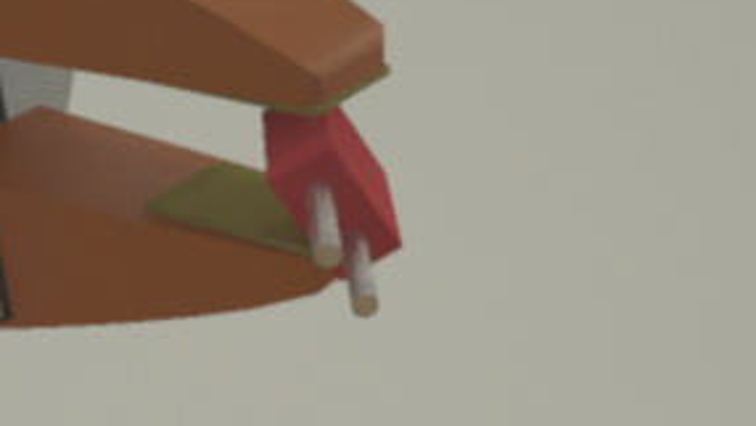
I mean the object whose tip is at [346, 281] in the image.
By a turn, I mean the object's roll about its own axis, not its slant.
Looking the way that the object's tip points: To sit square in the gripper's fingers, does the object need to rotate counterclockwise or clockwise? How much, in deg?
counterclockwise, 29°

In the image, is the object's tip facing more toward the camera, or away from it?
toward
